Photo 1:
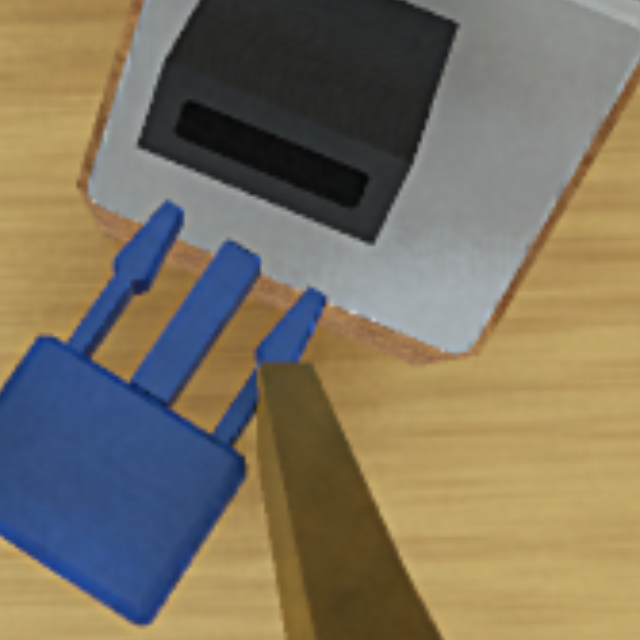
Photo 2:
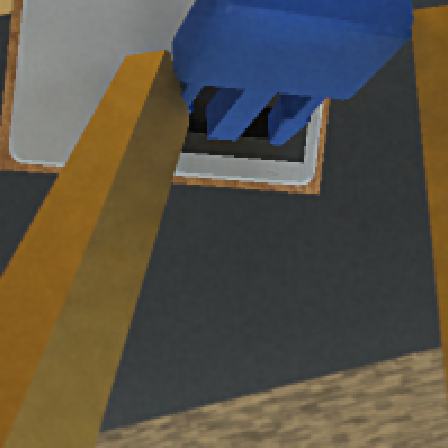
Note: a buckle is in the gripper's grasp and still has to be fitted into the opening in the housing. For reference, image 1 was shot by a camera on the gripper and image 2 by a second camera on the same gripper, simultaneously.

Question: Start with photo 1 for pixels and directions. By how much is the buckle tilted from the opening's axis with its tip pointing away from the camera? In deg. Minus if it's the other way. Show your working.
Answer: If it were straight, the buckle would be seen about 40° from end-on
It's seen about 72° from end-on
Its rear end leans 72 - 40 = 32° farther from the camera, so its tip points closer to the camera
Final answer: -32
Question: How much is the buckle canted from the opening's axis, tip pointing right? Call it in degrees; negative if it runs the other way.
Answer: 10
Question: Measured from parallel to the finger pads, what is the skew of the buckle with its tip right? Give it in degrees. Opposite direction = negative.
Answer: 34
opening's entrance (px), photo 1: (270, 155)
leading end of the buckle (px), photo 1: (245, 255)
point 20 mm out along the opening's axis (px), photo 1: (231, 243)
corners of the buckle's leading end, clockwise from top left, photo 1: (165, 198), (327, 296), (323, 311), (166, 216)
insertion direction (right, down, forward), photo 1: [0.29, -0.63, 0.73]
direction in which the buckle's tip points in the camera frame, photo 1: [0.55, -0.80, 0.25]
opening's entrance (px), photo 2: (221, 118)
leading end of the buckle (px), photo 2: (220, 125)
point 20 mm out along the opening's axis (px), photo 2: (231, 130)
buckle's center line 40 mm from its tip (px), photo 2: (308, 13)
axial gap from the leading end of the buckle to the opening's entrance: 20.1 mm
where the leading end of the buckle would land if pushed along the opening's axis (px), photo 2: (211, 113)
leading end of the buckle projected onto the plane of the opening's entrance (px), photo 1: (283, 166)
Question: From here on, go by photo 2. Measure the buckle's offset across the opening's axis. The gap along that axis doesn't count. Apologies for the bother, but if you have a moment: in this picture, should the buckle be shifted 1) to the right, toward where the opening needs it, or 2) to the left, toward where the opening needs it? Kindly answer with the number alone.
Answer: 1
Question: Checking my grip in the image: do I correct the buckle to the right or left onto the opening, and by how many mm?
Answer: Right, 2.0 mm
